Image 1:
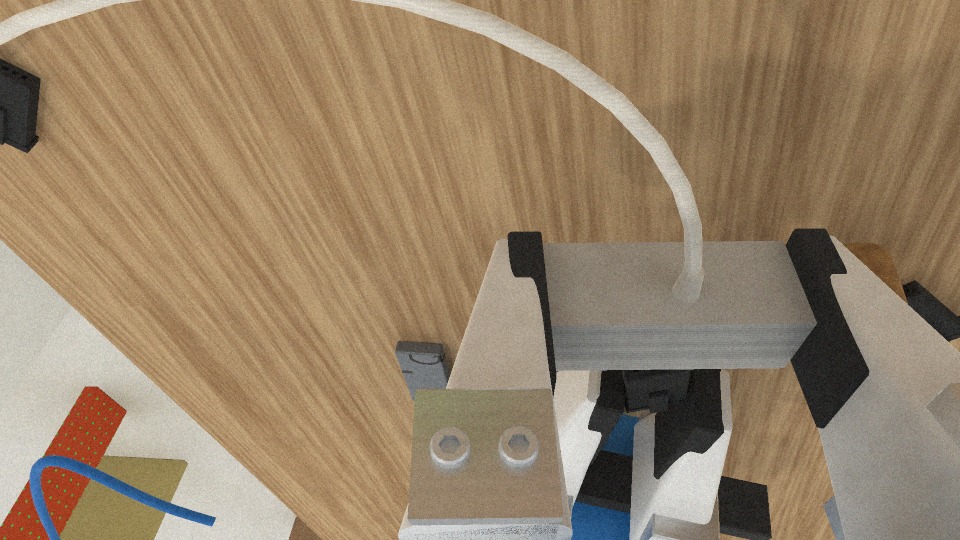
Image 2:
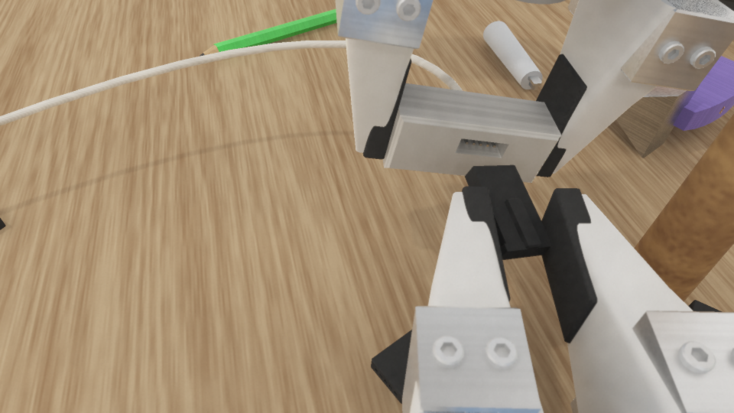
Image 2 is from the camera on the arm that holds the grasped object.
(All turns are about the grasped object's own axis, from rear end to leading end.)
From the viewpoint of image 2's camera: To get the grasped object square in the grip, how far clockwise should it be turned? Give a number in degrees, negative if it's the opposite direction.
-19
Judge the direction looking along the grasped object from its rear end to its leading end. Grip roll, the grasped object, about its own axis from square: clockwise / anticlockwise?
Clockwise
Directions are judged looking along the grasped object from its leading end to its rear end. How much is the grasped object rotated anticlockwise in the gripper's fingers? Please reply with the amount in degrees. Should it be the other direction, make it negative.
19
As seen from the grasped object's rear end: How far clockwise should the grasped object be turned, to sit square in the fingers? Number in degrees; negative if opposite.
-19
